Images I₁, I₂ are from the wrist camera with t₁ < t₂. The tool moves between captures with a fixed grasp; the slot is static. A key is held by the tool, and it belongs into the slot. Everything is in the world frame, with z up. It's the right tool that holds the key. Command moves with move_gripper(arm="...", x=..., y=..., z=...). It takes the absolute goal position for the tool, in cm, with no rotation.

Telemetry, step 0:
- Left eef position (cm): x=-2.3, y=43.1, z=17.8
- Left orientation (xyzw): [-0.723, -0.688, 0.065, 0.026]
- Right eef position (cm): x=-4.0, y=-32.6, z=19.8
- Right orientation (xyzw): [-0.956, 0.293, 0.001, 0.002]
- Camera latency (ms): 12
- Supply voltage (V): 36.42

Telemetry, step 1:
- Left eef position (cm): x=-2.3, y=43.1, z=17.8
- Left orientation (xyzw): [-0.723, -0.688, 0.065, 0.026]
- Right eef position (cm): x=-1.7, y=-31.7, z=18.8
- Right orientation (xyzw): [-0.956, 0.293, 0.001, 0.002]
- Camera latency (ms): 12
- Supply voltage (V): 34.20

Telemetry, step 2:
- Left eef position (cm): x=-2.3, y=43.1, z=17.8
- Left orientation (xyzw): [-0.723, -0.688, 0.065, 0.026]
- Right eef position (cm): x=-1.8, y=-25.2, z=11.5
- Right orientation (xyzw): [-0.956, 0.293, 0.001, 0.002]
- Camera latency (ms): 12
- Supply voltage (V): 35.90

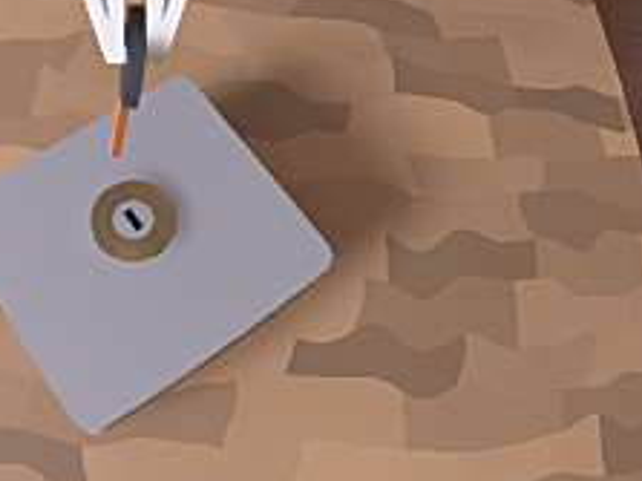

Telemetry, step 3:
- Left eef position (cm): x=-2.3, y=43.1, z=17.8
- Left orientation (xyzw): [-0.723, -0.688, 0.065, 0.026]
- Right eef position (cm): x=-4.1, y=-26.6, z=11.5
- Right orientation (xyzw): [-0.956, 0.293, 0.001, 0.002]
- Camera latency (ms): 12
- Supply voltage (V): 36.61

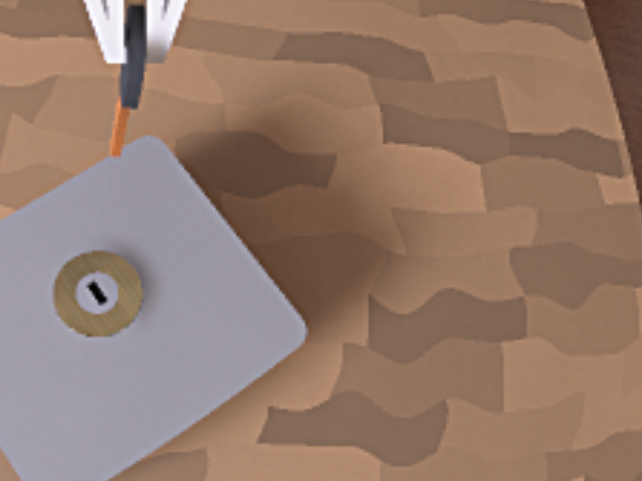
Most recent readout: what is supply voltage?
36.61 V
